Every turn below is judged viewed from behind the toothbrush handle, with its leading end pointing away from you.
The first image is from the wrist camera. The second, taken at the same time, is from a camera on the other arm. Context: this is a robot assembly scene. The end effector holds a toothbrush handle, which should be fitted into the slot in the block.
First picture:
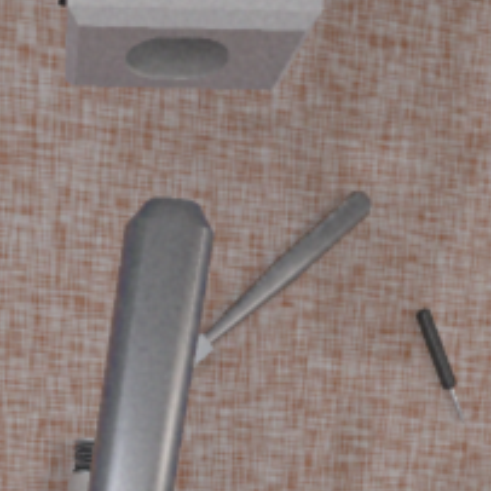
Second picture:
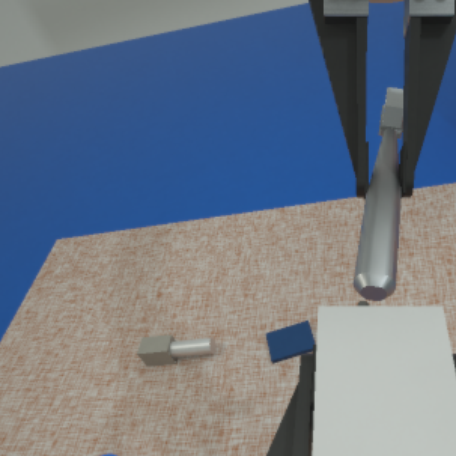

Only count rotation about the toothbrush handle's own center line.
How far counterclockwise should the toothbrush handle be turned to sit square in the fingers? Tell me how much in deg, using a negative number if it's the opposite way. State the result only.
-6
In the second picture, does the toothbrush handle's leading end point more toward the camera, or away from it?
toward
